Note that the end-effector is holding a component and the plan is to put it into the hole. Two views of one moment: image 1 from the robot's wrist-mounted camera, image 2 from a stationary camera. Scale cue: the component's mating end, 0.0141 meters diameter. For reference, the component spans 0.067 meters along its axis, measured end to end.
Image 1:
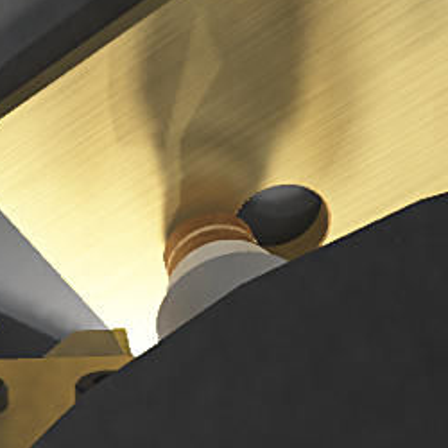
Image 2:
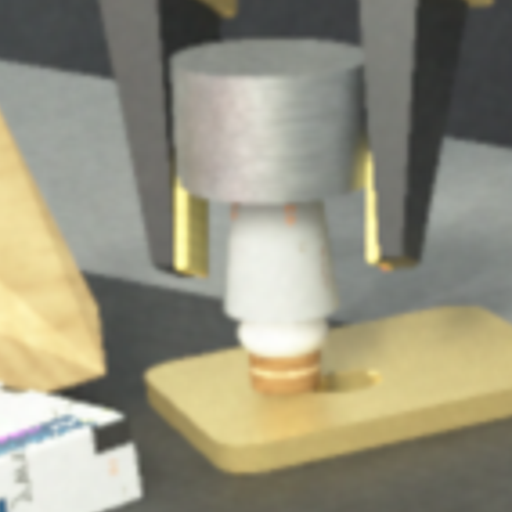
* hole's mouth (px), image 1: [280, 227]
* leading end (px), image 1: [207, 249]
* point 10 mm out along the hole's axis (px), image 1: [294, 266]
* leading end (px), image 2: [286, 385]
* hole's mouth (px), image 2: [344, 381]
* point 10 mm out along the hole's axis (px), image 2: [338, 334]
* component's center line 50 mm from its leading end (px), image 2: [274, 142]
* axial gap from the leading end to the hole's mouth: 0.7 mm
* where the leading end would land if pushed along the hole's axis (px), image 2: [286, 388]
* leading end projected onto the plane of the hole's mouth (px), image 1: [207, 246]

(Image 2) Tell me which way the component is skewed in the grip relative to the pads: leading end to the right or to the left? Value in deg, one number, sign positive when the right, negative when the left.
-5

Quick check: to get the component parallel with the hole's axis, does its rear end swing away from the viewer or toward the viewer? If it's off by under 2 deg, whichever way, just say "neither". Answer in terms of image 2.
neither

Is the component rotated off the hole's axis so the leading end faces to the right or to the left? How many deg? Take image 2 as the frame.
left, 5 deg

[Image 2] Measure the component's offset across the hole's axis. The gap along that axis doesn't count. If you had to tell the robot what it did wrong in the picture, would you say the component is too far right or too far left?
I'd say it's too far left.

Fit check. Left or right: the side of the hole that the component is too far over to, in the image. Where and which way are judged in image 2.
Left

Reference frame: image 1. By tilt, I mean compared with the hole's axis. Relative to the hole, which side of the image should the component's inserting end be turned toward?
Right

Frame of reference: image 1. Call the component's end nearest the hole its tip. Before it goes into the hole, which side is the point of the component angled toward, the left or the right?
It's angled toward the left.
